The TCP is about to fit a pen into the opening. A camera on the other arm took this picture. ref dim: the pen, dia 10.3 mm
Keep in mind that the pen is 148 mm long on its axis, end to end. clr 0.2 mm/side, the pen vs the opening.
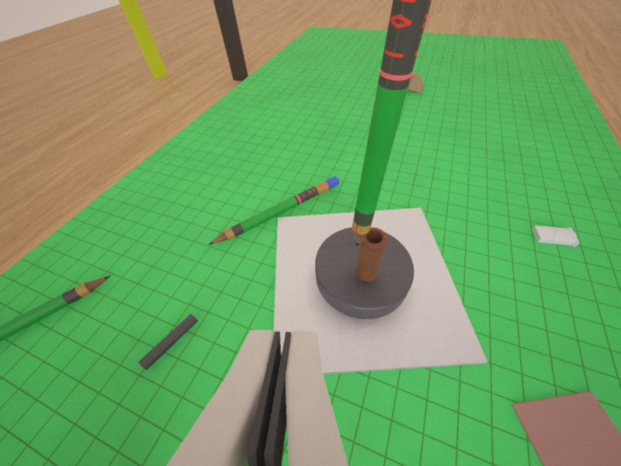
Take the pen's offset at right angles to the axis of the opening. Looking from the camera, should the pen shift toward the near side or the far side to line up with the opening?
Far side
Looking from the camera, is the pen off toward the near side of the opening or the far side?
Near side
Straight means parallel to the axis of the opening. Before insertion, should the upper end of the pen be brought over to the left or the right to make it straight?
left
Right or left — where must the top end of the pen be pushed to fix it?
It must be pushed to the left.
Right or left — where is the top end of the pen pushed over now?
It is pushed over to the right.
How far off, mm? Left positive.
9 mm
